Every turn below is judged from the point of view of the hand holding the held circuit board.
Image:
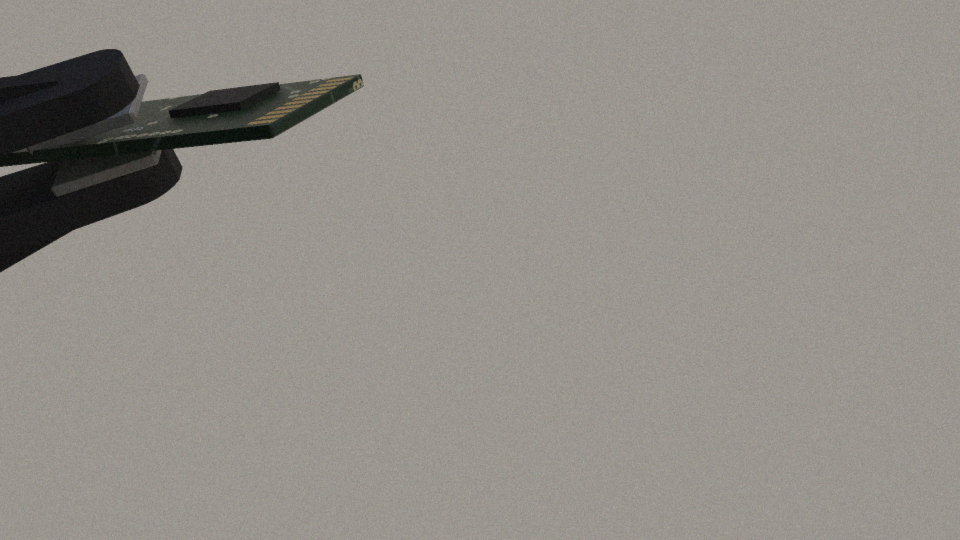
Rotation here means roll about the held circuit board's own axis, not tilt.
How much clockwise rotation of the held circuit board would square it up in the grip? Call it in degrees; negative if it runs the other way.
17
